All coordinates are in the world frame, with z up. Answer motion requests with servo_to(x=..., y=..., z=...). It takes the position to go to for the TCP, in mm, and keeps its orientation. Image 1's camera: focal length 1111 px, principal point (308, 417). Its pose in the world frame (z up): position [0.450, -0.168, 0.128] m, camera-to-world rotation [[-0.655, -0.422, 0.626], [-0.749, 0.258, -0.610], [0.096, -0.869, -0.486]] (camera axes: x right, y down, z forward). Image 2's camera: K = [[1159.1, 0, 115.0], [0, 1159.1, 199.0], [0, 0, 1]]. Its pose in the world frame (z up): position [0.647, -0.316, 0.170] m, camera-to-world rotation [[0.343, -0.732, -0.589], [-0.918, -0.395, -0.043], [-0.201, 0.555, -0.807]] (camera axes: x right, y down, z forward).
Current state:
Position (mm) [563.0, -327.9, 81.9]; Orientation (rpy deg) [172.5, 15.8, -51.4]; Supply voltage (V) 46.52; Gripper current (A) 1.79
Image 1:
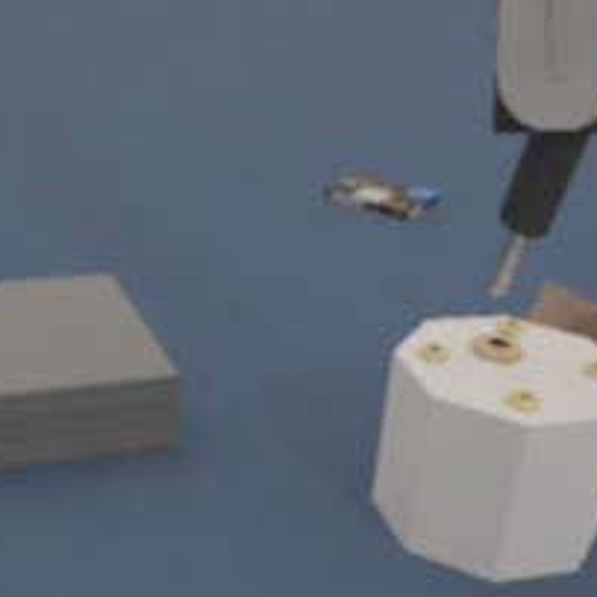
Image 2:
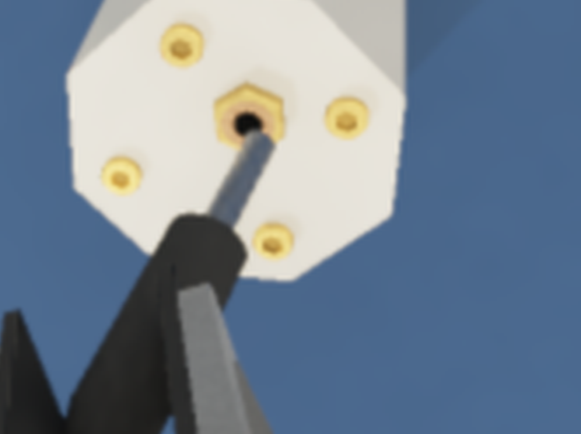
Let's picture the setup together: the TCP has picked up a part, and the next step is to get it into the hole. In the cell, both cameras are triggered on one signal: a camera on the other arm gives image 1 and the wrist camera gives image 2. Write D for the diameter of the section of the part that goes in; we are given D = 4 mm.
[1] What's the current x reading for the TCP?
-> 563.0 mm
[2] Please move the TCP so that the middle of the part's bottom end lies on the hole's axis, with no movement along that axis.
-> servo_to(x=558.8, y=-326.7, z=81.9)
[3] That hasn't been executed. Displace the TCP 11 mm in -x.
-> servo_to(x=552.0, y=-327.9, z=81.9)
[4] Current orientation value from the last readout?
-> [172.5, 15.8, -51.4]
